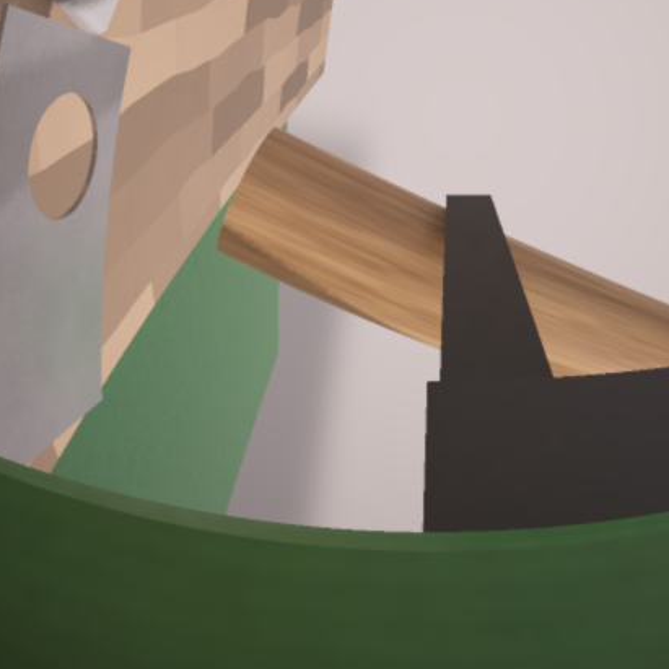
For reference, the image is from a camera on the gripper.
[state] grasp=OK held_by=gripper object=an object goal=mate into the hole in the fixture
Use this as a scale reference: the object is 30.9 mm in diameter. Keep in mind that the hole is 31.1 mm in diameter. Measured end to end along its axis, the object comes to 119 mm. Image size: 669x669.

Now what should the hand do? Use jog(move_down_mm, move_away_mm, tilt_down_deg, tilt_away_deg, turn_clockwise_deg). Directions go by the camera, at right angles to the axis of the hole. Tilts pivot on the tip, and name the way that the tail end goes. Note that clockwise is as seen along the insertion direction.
jog(1.7, -1.6, -16, -7, 0)

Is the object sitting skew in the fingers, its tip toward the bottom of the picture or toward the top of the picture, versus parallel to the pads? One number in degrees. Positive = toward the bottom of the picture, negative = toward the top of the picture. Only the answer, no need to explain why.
-27

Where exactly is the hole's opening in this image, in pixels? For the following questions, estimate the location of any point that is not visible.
[65, 156]

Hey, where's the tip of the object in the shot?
[247, 189]

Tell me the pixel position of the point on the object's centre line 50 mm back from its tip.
[447, 281]

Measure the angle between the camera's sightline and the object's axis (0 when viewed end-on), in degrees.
83 deg

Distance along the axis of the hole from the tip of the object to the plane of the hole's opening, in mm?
48.0 mm

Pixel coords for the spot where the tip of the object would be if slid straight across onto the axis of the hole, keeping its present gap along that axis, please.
[244, 196]

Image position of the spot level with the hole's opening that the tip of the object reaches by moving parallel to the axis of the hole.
[70, 150]

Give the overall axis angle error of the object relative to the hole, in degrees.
17 deg
